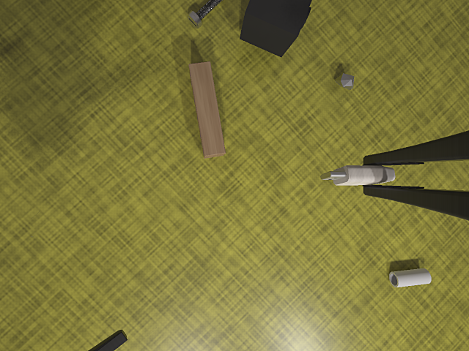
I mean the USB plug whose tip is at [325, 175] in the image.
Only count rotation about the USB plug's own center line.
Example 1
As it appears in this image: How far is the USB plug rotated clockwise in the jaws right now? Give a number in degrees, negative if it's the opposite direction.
-11
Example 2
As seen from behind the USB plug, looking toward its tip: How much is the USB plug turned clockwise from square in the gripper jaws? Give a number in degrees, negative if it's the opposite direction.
11
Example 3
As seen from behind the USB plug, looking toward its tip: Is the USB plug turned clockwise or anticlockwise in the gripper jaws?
Clockwise
